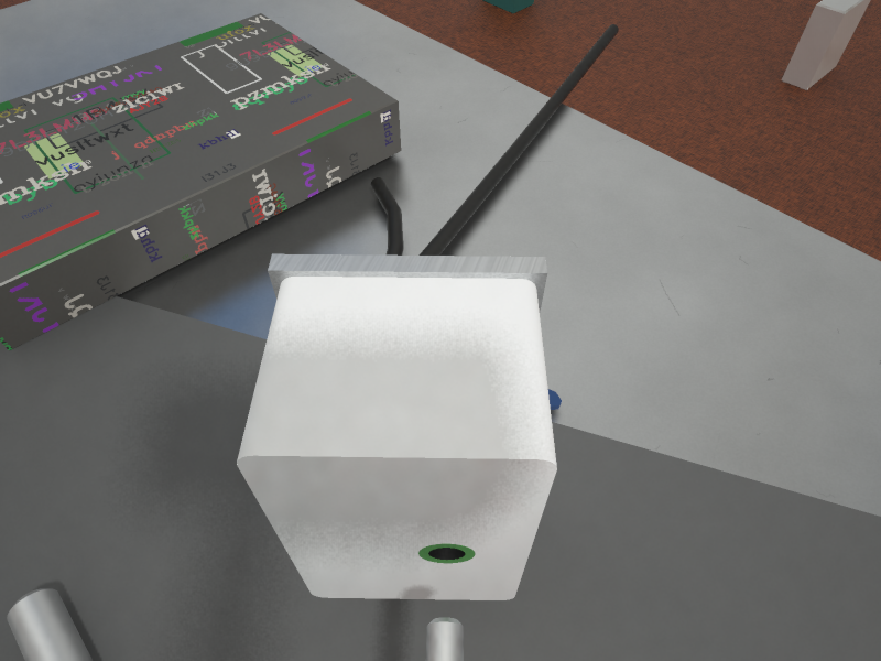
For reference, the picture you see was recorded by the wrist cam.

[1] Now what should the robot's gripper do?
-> It's lined up and straight, so guide it straight in.

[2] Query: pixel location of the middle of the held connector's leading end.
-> (445, 620)

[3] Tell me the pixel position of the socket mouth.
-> (446, 553)

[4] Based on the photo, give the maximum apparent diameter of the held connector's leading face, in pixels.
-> 25 px

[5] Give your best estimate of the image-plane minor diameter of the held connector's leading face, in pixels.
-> 6 px

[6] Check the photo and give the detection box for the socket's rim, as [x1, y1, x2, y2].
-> [428, 547, 465, 559]

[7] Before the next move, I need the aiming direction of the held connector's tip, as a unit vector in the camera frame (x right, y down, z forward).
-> [0.02, -0.78, 0.63]

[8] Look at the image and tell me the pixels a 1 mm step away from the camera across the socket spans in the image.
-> 1.8

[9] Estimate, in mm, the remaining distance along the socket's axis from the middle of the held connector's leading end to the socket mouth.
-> 11.6 mm

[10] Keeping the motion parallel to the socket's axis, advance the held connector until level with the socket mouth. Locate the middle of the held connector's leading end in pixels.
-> (446, 553)
